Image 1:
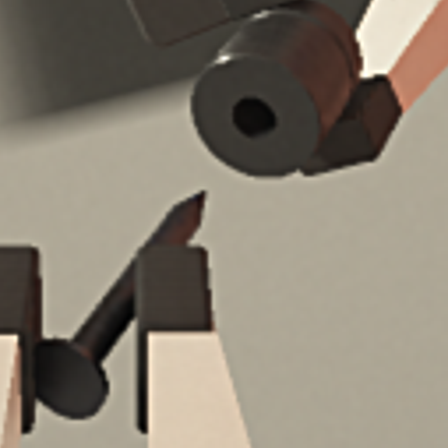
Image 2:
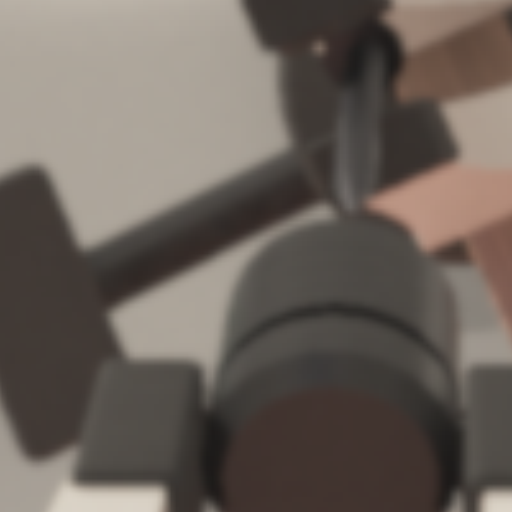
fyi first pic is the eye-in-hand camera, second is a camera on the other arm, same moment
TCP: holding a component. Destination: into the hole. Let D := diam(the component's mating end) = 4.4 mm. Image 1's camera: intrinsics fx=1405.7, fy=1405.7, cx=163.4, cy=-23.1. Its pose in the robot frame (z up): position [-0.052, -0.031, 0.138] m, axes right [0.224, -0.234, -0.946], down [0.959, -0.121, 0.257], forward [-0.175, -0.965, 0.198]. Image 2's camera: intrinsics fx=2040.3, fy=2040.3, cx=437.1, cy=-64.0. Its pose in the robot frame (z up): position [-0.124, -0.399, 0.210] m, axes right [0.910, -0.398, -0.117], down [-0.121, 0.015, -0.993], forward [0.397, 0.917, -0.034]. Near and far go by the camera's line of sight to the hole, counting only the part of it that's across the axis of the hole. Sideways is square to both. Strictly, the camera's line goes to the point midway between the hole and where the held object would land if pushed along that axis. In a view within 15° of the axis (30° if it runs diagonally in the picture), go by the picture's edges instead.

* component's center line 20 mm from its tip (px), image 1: [142, 275]
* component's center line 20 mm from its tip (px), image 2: [358, 128]
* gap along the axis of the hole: 22 mm
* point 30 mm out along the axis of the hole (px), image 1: [175, 224]
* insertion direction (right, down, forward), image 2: [0.00, 0.33, -0.94]
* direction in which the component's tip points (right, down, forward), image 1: [0.39, -0.36, 0.85]
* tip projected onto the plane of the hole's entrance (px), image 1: [259, 117]
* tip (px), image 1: [204, 192]
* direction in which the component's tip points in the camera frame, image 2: [0.01, 0.33, -0.94]
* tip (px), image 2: [352, 214]
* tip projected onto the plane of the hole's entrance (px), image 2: [343, 330]
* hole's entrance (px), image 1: [254, 118]
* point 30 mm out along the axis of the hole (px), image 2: [355, 170]

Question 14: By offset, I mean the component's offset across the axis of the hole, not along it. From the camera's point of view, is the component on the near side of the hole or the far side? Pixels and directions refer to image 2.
The far side.

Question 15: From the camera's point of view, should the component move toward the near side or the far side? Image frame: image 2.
Toward the near side.
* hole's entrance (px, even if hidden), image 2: [343, 320]
